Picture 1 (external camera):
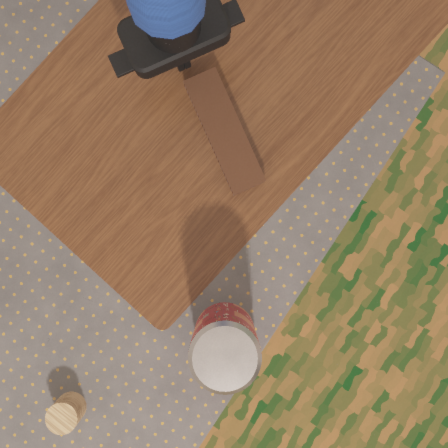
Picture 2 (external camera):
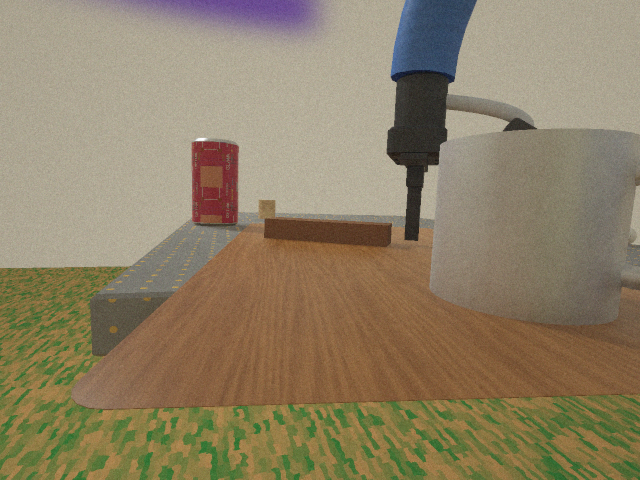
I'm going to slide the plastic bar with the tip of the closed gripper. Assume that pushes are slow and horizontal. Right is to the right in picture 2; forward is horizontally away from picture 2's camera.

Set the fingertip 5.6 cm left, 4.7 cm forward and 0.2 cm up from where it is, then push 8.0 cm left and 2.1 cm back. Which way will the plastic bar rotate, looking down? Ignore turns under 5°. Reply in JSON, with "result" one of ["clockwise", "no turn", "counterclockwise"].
{"result": "counterclockwise"}
